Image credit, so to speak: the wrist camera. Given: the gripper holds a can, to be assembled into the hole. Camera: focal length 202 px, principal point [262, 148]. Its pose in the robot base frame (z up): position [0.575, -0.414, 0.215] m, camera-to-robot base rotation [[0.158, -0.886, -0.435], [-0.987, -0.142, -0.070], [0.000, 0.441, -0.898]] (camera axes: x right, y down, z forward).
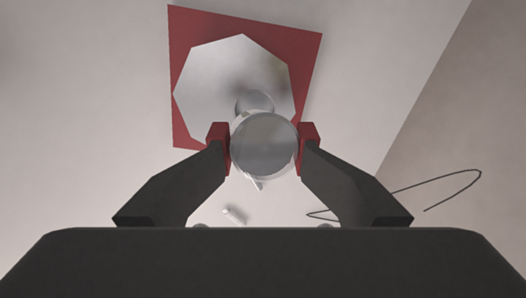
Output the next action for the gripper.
Swing the can's back end 6.5° to the left and 14.4° away from the viewer, pivoting on its leading end. Shift the can 2 mm to the left and 3 mm toward the viewer. Then push it straight in.
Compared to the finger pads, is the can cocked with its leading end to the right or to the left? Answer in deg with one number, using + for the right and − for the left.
-8.3
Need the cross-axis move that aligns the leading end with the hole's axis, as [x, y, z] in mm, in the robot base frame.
[3.1, 2.2, 0.0]
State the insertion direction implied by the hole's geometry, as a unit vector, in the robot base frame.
[0.00, 0.00, -1.00]
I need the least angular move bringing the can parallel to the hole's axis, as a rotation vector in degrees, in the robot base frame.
[-6, -15, 0]
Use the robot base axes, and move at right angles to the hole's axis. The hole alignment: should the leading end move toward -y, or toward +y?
+y
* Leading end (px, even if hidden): [254, 132]
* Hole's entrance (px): [254, 112]
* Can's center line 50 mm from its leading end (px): [263, 145]
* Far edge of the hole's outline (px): [252, 130]
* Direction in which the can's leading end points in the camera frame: [-0.14, -0.22, 0.97]
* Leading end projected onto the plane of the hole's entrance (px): [256, 115]
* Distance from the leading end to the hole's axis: 4 mm
